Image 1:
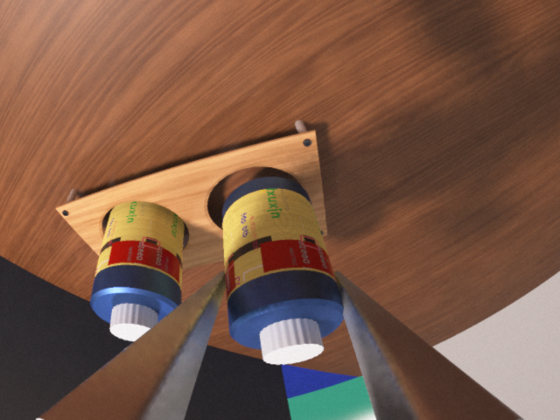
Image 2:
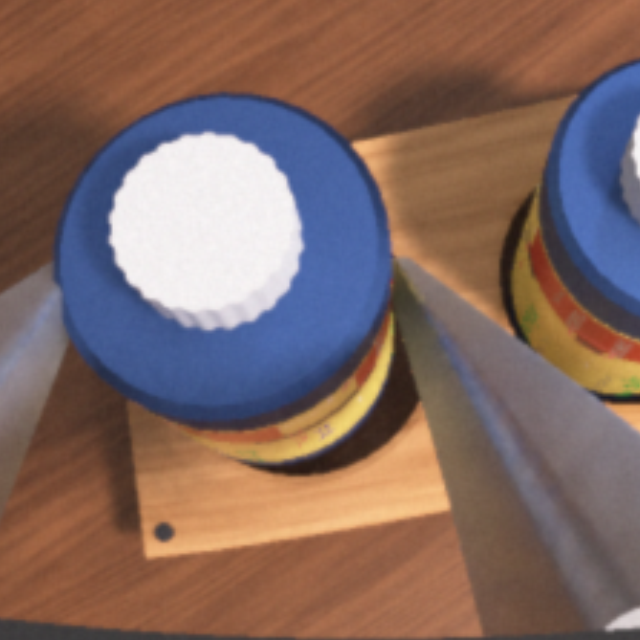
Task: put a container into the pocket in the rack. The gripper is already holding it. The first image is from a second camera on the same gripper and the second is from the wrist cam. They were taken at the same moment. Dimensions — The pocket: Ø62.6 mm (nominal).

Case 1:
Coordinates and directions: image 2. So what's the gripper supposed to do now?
Shift the container 5.8 mm to the right. Then guide it straight in.
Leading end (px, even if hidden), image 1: x=266, y=209
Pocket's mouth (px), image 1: x=256, y=206
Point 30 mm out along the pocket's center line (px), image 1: x=262, y=244
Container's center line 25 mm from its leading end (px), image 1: x=272, y=240
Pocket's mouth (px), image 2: x=300, y=343
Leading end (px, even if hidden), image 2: x=273, y=348
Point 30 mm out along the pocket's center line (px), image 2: x=286, y=312
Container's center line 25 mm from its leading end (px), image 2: x=259, y=323
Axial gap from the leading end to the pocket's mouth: 5.4 mm
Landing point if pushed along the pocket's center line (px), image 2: x=276, y=353
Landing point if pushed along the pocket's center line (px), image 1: x=265, y=203
